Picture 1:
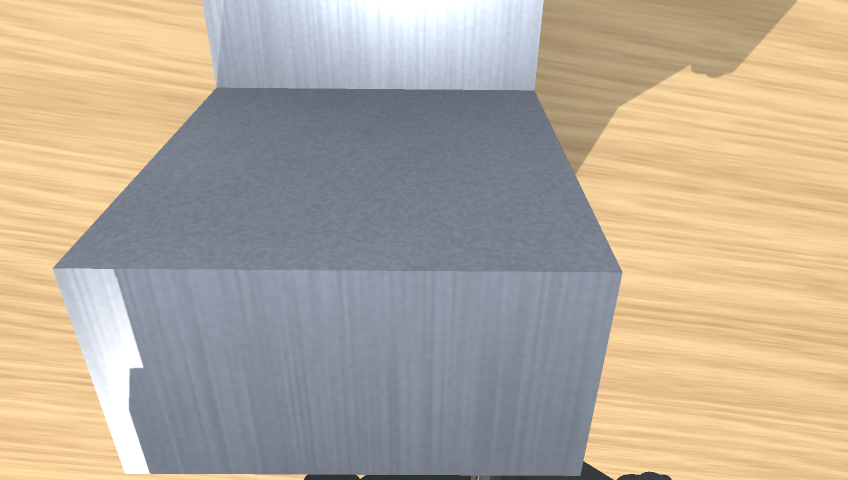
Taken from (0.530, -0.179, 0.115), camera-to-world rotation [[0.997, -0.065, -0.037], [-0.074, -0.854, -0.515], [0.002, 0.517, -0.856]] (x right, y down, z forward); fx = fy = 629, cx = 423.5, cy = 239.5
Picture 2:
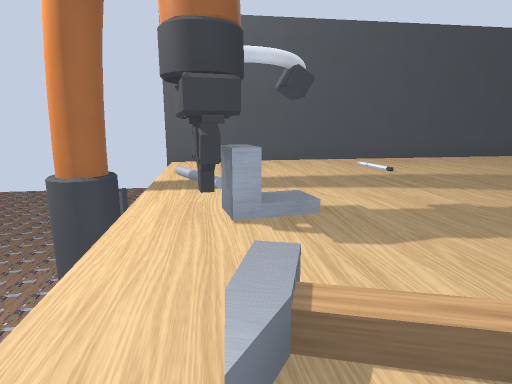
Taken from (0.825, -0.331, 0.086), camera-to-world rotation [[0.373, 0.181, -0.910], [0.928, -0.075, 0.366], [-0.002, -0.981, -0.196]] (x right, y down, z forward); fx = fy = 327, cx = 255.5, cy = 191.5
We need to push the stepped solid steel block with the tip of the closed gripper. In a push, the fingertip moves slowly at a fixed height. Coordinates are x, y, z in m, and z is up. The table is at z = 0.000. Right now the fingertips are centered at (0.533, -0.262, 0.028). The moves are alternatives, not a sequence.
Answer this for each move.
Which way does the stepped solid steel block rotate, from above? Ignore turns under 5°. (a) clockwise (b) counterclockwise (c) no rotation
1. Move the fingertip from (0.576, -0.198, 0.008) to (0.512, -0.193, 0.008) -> b
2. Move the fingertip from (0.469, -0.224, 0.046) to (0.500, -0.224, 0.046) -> b
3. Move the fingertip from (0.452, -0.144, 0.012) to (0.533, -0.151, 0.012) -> a
